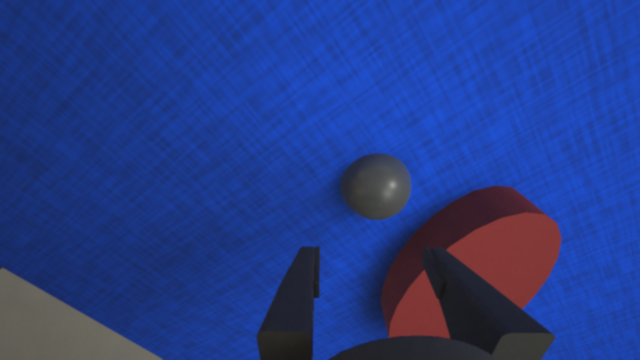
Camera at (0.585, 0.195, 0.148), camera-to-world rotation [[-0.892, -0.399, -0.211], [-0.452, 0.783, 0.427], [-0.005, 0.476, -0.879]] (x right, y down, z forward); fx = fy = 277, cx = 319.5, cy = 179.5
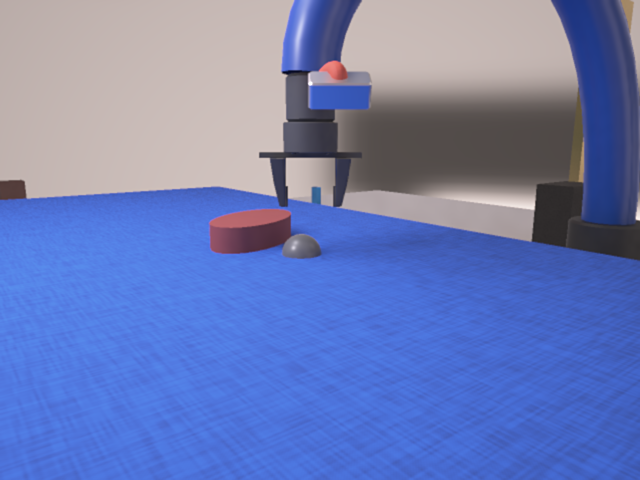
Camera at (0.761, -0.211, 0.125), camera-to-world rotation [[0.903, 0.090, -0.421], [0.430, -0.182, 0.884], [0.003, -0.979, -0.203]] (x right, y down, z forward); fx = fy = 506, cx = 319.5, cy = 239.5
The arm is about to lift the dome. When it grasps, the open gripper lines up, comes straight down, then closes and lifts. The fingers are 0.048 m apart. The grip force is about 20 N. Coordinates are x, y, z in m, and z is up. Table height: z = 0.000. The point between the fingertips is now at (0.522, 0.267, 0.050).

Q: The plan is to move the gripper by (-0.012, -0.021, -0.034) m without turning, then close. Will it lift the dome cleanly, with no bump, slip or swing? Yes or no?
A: No
